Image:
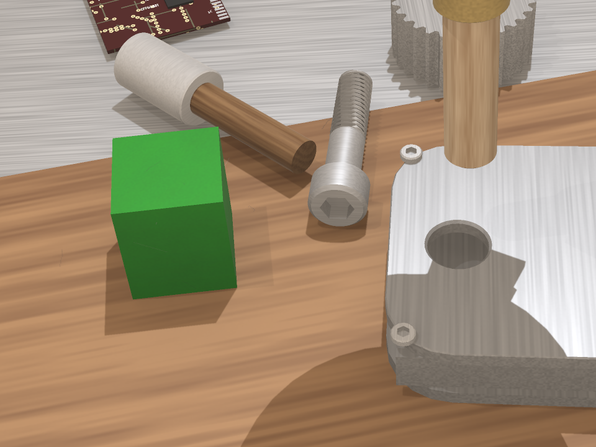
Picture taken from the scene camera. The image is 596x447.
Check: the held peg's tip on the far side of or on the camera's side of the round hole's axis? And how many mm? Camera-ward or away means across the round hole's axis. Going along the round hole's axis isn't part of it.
Far side, 8 mm

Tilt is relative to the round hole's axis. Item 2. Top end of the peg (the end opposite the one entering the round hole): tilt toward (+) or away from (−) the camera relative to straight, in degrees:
-2.7°

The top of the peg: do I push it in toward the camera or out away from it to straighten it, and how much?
In toward the camera, 2.7 degrees

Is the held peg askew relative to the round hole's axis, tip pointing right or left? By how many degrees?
Right, 1.5°

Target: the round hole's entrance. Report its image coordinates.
(458, 244)

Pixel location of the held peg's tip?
(470, 154)

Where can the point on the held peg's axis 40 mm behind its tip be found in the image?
(471, 32)

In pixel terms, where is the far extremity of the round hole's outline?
(459, 221)

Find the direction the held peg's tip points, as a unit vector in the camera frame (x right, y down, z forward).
[0.09, 0.72, 0.69]

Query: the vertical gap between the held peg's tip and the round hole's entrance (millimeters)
28 mm

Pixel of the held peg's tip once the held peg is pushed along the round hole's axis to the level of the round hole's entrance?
(467, 224)

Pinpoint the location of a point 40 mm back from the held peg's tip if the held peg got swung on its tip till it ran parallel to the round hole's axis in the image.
(475, 36)
